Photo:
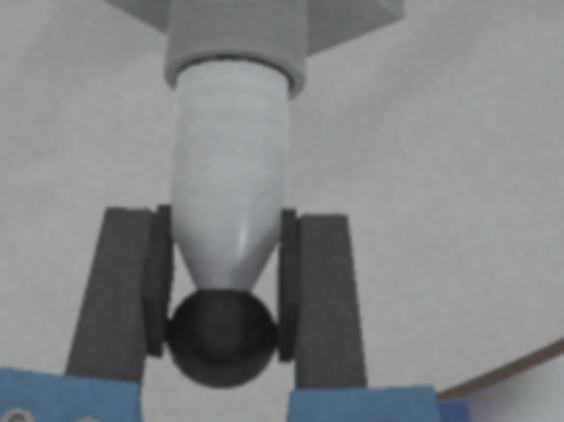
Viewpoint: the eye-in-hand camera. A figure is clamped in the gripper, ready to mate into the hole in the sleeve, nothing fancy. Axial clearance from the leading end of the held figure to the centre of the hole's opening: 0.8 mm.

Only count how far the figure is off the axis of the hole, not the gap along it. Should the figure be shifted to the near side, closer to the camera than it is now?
No
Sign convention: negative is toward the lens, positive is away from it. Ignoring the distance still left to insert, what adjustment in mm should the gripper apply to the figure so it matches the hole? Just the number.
2.1
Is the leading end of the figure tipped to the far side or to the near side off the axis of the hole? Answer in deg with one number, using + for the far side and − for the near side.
-4.1
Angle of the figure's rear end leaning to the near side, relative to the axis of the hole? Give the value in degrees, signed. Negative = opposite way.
-4.1
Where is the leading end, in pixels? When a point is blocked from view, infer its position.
(232, 81)
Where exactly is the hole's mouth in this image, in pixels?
(234, 82)
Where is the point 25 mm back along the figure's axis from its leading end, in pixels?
(226, 227)
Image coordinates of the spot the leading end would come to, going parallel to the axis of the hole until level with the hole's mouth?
(232, 76)
